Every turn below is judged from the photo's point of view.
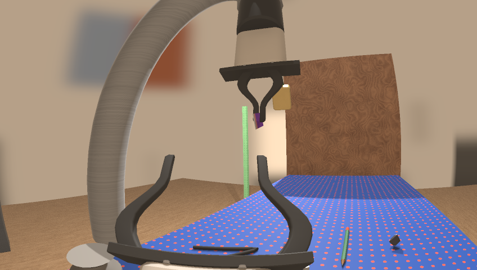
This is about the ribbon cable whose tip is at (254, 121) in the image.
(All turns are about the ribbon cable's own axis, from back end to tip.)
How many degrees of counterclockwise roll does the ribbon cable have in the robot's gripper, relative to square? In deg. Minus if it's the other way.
7
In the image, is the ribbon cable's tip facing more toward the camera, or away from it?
toward
